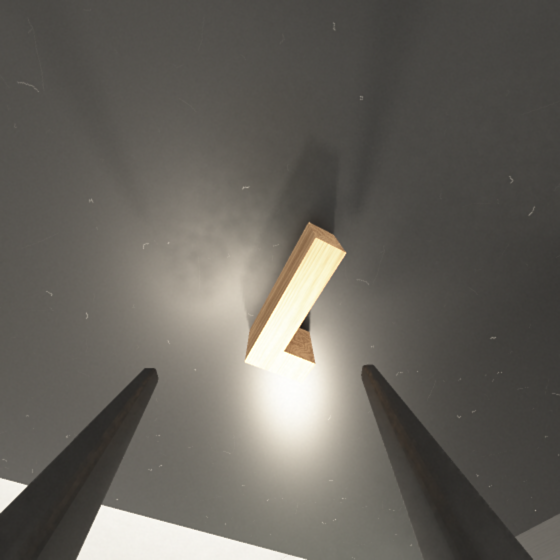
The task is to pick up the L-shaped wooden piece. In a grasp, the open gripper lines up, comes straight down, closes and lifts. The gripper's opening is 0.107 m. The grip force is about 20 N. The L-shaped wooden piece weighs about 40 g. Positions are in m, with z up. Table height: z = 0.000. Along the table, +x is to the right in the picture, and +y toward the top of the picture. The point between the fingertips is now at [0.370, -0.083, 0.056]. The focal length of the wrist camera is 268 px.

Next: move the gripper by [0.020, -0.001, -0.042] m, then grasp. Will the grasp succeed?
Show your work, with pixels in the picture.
Open fingertips: [212, 327] and [372, 325]
Their height above the table: 0.014 m
Way in: clear.
The fingers overlap it by 0.019 m from their tips.
Width at the pads: 0.021 m
Once gripped, the pads press on it about 15° from head-on.
Weight: about 40 g
Center of mass: [289, 309], 0.019 m horizontally from the middle of where it's gripped
The pads can hold that.
Answer: Yes.

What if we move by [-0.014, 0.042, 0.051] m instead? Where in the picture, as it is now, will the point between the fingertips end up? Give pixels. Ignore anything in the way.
[195, 394]

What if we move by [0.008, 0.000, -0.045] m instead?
[275, 323]

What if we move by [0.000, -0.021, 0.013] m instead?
[259, 422]
